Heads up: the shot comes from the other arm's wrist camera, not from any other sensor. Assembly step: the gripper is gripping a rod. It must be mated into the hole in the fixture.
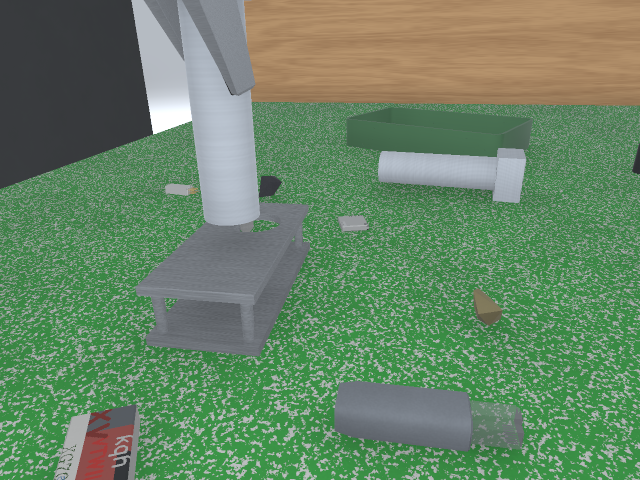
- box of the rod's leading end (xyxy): [204, 206, 259, 225]
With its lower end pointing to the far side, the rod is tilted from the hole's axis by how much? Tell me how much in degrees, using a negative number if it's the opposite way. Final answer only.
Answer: -1
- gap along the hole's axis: 13.9 mm
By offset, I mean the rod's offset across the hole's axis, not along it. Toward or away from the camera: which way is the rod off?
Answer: Toward the camera
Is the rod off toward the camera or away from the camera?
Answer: toward the camera
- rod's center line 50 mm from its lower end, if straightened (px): (221, 105)
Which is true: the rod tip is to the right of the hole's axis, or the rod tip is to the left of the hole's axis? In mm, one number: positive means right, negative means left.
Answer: -11.0
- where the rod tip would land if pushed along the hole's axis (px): (235, 242)
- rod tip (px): (232, 215)
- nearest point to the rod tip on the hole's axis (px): (253, 197)
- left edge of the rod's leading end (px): (204, 217)
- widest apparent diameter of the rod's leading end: 56 px
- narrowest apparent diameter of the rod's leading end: 18 px
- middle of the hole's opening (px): (255, 222)
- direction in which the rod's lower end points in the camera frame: [0.02, 0.92, 0.39]
